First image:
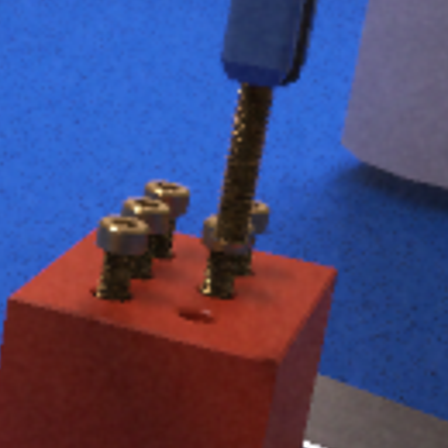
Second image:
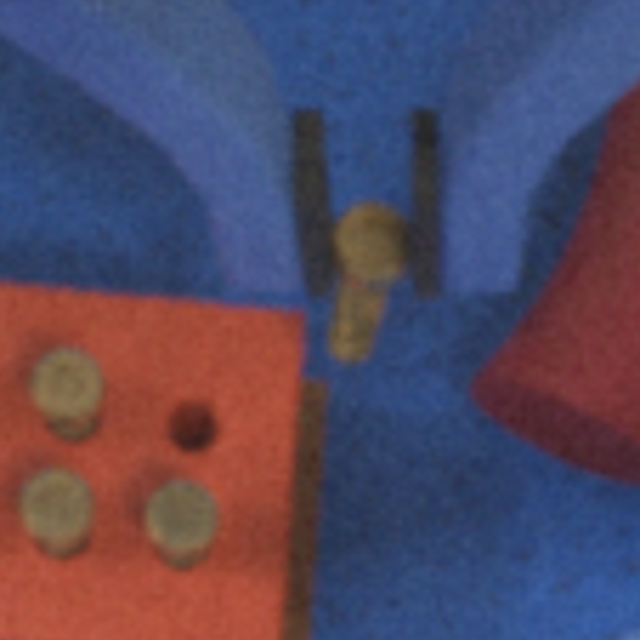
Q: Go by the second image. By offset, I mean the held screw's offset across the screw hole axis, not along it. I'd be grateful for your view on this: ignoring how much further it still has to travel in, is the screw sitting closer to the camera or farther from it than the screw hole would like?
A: farther

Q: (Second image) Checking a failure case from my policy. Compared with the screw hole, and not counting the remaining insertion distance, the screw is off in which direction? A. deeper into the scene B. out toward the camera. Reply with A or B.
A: A

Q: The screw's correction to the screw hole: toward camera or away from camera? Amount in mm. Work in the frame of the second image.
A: Toward camera, 5.0 mm.

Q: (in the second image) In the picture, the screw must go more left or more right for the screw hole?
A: More left
